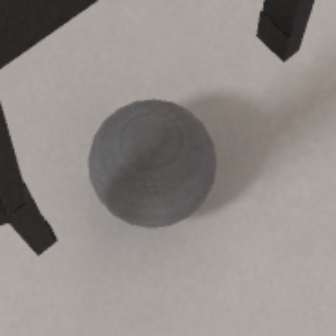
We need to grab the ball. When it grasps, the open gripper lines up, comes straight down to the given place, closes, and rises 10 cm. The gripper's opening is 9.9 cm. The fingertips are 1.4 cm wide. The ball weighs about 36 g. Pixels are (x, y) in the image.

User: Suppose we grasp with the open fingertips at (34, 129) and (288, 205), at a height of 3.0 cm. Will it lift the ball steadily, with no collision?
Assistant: Yes.
